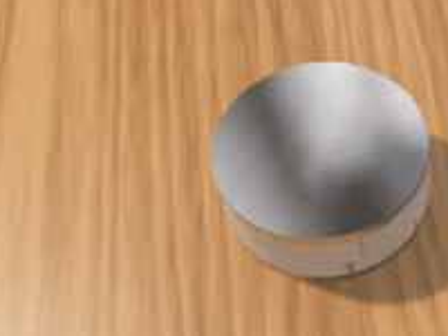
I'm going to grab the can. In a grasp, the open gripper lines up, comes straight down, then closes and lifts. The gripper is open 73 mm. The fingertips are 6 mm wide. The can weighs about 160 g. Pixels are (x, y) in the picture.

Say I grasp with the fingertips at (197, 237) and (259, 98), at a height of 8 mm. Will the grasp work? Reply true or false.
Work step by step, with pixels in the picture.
Way in: clear.
The fingers overlap it by 27 mm from their tips.
They meet a corner or a slope.
That's too steep for friction to hold.
Answer: false
